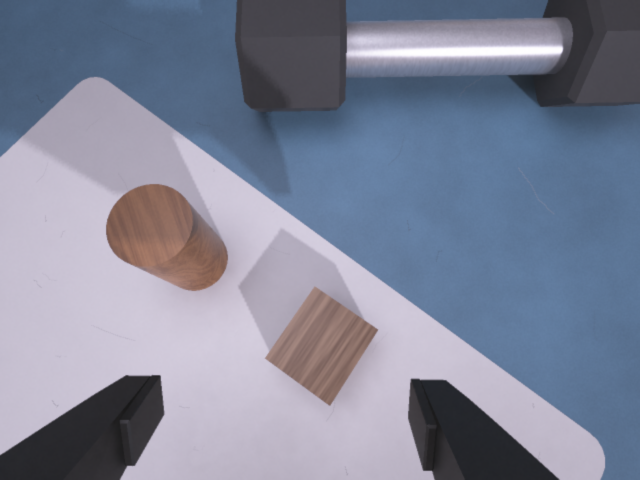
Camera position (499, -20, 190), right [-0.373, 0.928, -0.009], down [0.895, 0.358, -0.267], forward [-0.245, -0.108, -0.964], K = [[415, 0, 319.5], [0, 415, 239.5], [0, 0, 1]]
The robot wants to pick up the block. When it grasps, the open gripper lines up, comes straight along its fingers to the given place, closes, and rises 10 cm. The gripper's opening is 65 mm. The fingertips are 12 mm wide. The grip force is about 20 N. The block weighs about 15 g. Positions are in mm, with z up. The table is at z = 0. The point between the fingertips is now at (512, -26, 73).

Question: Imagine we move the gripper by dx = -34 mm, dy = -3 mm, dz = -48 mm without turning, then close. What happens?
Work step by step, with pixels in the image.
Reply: Open fingertips: (242, 296) and (405, 298)
Their height above the table: 25 mm
Way in: clear.
The fingers overlap it by 4 mm from their tips.
They meet a corner or a slope.
That's too steep for friction to hold.
Answer: It slips out as the fingers close.
